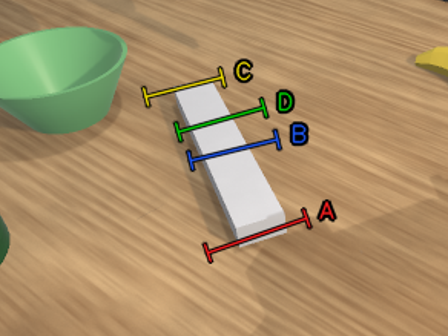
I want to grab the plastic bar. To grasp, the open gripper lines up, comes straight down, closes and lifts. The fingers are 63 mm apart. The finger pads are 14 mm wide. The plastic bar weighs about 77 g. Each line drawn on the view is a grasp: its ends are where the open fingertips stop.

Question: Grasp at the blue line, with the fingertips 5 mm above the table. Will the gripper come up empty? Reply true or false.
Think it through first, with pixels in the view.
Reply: Open fingertips: (190, 160) and (277, 139)
Way in: clear.
The fingers overlap it by 11 mm from their tips.
Width at the pads: 29 mm
Once gripped, the pads press on it head-on.
Weight: about 77 g
Center of mass: (223, 150), 3 mm horizontally from the middle of where it's gripped
The pads can hold that.
Answer: false
